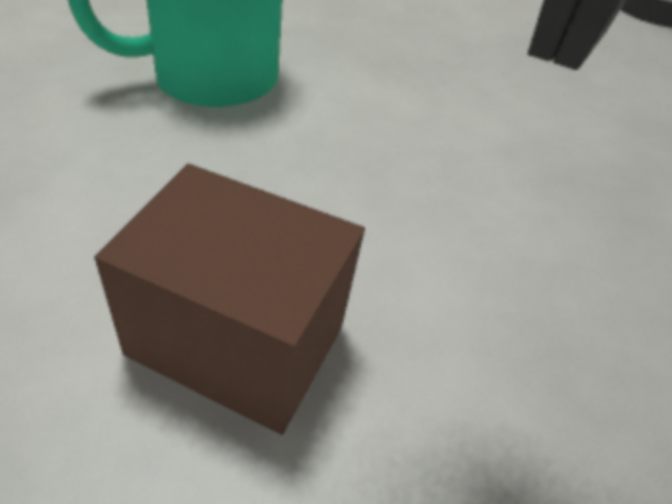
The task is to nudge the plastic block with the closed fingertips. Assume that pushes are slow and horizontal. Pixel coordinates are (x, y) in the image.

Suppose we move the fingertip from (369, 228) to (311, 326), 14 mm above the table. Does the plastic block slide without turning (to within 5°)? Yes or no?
No
